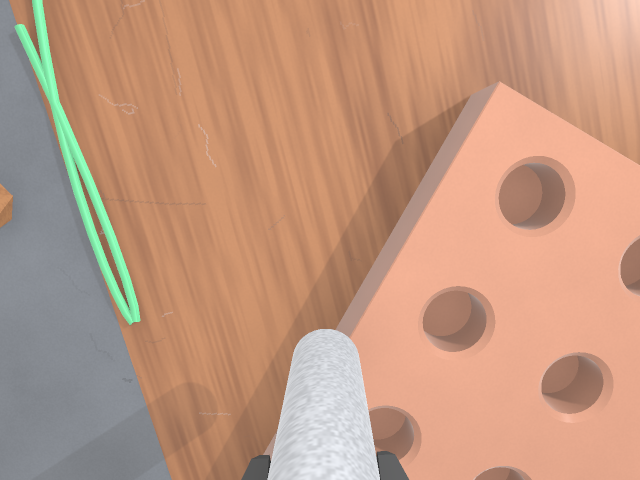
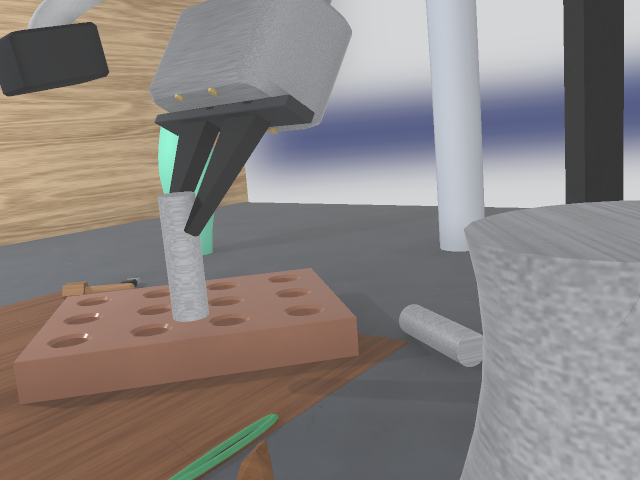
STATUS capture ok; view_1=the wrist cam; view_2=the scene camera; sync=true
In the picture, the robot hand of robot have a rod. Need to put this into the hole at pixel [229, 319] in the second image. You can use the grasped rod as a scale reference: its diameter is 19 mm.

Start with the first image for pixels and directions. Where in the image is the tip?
[325, 361]

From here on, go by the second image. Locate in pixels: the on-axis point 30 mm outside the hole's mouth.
[223, 270]

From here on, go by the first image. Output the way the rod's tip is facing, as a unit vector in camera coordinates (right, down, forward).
[0.02, -0.13, 0.99]

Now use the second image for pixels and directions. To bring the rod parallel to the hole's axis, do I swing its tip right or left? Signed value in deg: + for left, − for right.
0

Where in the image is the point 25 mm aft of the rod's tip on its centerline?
[185, 270]

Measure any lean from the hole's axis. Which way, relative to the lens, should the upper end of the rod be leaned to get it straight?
Away from the lens

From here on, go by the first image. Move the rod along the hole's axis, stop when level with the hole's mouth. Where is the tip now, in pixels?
[324, 341]

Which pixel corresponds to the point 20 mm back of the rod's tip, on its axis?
[325, 395]

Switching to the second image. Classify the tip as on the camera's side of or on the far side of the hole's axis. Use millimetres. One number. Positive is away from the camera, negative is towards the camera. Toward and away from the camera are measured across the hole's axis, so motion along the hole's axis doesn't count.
-33.6

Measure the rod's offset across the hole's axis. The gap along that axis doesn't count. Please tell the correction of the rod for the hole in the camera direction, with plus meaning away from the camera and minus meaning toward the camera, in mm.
+33.6 mm

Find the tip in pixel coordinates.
[191, 315]

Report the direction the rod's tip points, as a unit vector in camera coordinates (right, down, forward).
[0.07, 0.98, 0.21]

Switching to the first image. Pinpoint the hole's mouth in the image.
[384, 440]

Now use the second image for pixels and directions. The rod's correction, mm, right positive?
20.7 mm

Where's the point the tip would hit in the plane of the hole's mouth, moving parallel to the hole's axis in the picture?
[194, 341]

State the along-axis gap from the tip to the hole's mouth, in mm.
14.6
